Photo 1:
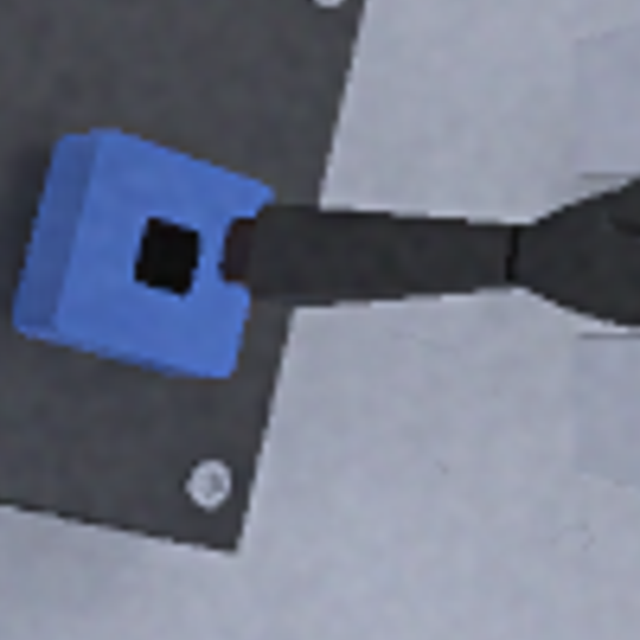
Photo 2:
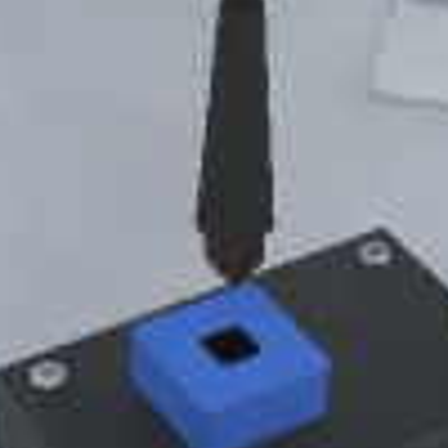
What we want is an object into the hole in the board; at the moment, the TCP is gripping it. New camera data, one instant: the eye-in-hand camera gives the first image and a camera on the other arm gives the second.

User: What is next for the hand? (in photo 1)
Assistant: Twist the object 4° clockwise, as seen from its rear end. Then slide it straight in.
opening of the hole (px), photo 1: (168, 256)
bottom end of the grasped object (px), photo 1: (237, 255)
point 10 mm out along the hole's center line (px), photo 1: (234, 256)
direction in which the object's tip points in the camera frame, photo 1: [-0.67, 0.00, 0.74]
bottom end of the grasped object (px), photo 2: (233, 273)
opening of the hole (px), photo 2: (231, 345)
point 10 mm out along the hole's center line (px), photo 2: (233, 277)
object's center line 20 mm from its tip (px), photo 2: (238, 123)
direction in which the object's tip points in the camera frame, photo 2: [-0.09, 0.72, 0.69]
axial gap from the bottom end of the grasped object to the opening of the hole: 11 mm
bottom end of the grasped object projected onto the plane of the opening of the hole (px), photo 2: (230, 345)
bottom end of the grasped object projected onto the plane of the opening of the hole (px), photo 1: (167, 256)

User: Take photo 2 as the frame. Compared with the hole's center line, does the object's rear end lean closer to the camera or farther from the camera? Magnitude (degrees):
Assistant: 0°
